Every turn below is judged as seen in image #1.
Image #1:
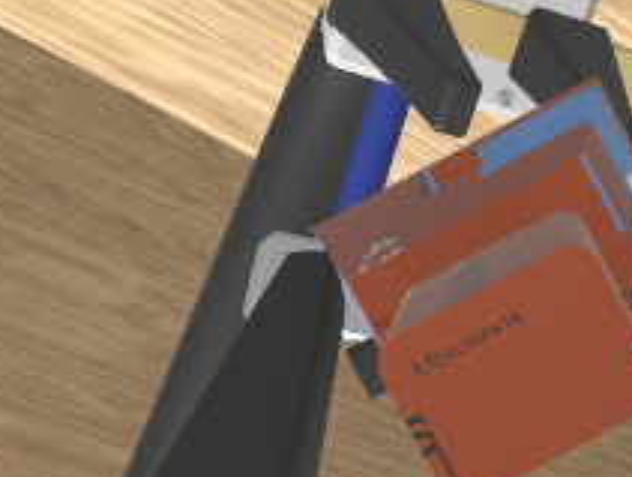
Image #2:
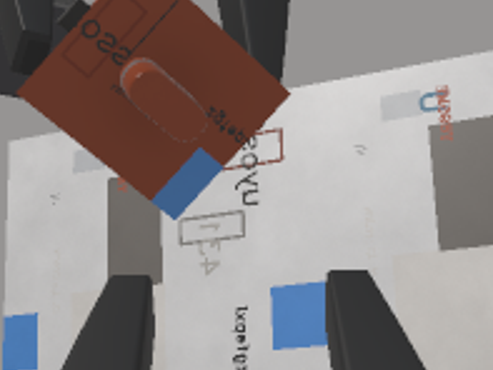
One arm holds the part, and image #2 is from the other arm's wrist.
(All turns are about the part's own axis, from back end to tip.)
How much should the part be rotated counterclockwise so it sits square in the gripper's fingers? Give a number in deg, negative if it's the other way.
-26.8
